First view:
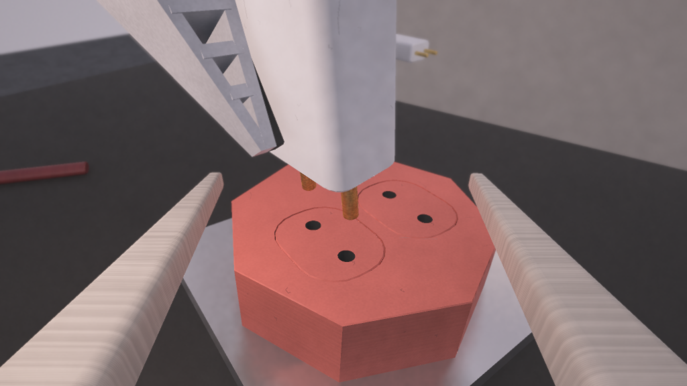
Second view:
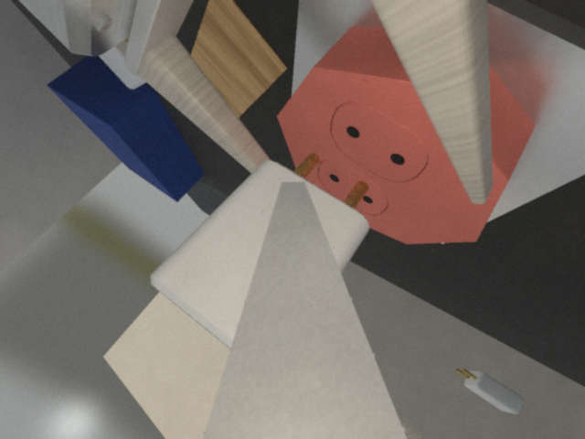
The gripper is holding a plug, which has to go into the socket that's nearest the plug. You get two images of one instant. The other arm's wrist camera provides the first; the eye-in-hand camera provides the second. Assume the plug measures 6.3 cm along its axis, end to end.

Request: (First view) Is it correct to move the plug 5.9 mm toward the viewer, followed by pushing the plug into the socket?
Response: No. That move goes the wrong way. Tilt the plug's back end 6 degrees to the right and 5 degrees away from the viewer, pivoting on its tip. Roll it 4 degrees clockwise, as seen from its back end. Move the plug 5.9 mm away from the viewer. Then guide it straight in.
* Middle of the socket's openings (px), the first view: [328, 239]
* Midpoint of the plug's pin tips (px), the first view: [329, 201]
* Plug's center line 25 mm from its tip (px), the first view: [320, 124]
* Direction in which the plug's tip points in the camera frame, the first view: [0.07, 0.79, 0.61]
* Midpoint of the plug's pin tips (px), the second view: [338, 170]
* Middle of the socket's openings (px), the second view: [374, 145]
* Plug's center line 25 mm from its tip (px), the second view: [297, 223]
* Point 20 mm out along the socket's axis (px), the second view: [346, 184]
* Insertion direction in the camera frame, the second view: [0.58, -0.75, 0.32]
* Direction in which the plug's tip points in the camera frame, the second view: [0.57, -0.70, 0.44]
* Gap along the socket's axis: 19.4 mm
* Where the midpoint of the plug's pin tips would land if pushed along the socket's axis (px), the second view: [367, 132]
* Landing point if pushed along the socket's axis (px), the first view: [327, 251]
